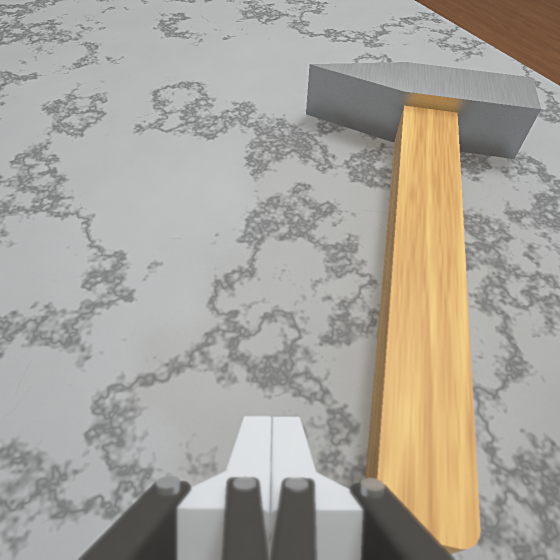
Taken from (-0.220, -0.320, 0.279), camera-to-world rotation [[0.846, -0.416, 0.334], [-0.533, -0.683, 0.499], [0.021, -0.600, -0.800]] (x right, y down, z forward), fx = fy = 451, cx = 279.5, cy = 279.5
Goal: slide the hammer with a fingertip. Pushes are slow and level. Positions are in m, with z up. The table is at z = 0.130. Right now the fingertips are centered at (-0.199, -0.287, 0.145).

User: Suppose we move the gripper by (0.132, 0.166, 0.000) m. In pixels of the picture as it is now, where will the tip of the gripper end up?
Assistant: (315, 71)

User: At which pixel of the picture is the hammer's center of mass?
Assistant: (433, 119)

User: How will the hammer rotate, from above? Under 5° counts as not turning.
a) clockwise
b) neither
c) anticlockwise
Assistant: a
